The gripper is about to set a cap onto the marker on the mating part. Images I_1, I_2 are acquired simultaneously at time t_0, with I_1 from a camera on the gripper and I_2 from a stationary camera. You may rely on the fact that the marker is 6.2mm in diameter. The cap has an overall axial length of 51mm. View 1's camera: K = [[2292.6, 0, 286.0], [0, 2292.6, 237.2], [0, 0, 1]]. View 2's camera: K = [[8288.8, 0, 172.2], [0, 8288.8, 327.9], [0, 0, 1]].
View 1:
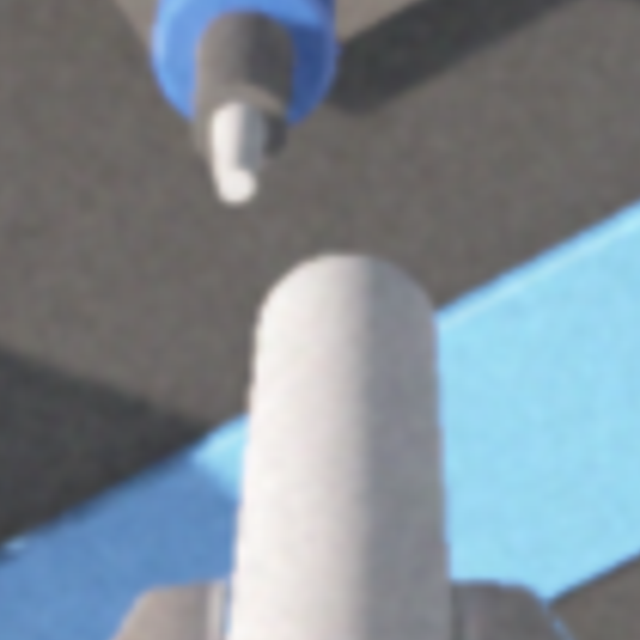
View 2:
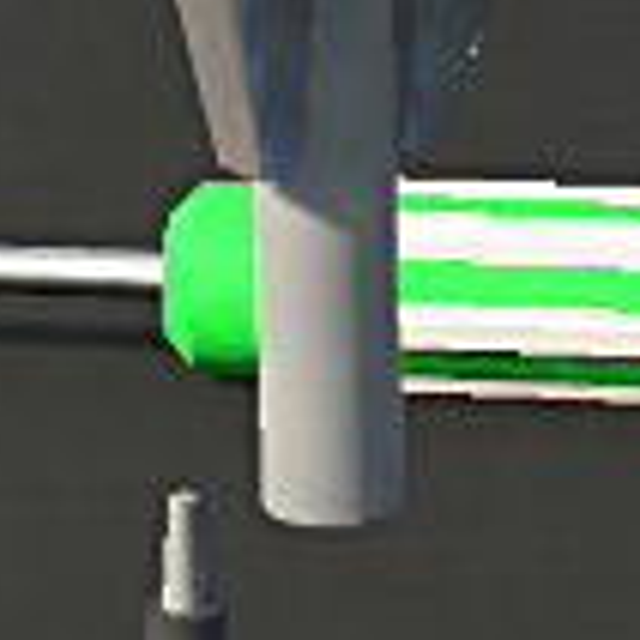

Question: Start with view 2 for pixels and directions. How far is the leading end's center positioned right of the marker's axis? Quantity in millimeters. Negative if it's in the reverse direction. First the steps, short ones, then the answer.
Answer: Leading end at (334, 503), marker at (183, 497)
Gap along the axis ≈ 0.3 mm
Pushed straight on, it lands at (334, 507)
Its miss has a component of 151.5 px right
Scale that way ≈ 14.24 px/mm
Offset = 151.5 / 14.24 = 10.6 mm
=> 10.6

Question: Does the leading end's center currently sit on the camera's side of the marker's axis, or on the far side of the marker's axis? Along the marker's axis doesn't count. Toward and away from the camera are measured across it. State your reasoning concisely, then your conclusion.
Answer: View 2: leading end at (334, 503), marker at (183, 497)
View 1: leading end at (349, 332), marker at (235, 185)
Let g be the gap along the axis, d the offset away from view 2's camera, and s the offset to the right in view 2
s ≈ 10.6 mm
In view 2 it looks -0.6 mm out along the axis: 0.94 g + 0.35 d = -0.6
In view 1 it looks 7.8 mm out along the axis: 0.4 g - 0.73 d + 0.55 s = 7.8
Solving: g = 0.3 mm, d = -2.5 mm
=> Camera's side
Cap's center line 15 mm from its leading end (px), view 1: (346, 470)
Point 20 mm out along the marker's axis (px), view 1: (222, 357)
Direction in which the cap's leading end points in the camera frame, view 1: [0.04, -0.42, 0.91]
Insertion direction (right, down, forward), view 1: [0.01, -0.42, 0.91]
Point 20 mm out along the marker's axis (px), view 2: (178, 228)
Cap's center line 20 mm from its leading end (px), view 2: (326, 235)
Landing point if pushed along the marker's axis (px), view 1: (349, 330)

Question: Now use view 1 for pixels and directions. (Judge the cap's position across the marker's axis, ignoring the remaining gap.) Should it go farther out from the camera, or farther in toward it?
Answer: Farther in toward the camera, 8.8 mm.

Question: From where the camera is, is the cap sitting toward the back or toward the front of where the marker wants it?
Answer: back
